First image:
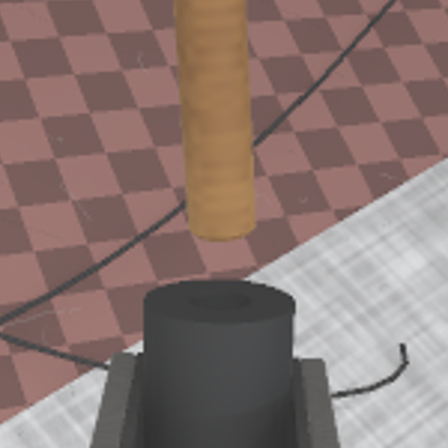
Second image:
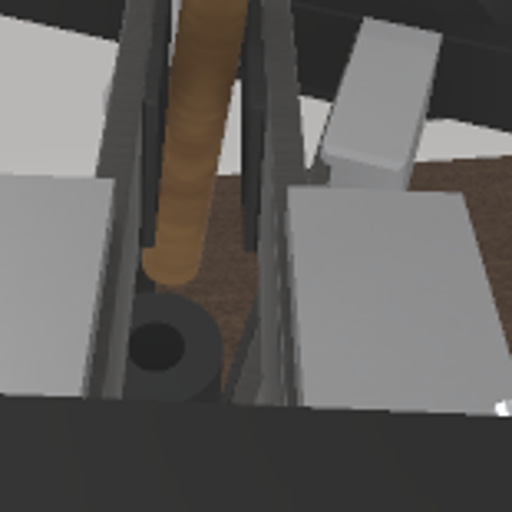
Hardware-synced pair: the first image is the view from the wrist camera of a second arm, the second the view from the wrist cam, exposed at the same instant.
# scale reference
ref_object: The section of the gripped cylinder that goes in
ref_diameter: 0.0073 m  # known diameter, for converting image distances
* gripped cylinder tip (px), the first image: [222, 232]
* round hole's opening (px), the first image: [219, 300]
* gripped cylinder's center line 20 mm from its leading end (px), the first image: [212, 42]
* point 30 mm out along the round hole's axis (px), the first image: [226, 27]
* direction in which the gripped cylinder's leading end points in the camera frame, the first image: [0.06, 0.89, 0.45]
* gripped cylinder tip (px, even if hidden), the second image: [169, 266]
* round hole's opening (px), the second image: [155, 346]
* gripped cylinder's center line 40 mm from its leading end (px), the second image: [210, 26]
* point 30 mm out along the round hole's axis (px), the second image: [157, 194]
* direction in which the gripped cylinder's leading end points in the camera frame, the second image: [-0.12, 0.74, 0.66]
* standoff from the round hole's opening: 9.4 mm
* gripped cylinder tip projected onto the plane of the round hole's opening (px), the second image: [169, 310]
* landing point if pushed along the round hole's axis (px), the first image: [220, 315]
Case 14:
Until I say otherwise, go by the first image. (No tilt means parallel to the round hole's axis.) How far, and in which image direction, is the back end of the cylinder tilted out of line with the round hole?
5° to the left
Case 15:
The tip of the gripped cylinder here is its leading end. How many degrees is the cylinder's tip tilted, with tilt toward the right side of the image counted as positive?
5°
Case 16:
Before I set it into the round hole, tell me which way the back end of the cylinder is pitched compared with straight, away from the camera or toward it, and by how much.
Toward the camera by 4°
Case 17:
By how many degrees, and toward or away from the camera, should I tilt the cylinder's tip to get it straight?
4 degrees, toward the camera.
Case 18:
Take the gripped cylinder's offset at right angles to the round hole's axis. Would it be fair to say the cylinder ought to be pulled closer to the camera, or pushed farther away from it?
pushed
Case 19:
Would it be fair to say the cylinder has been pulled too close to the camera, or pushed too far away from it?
pulled
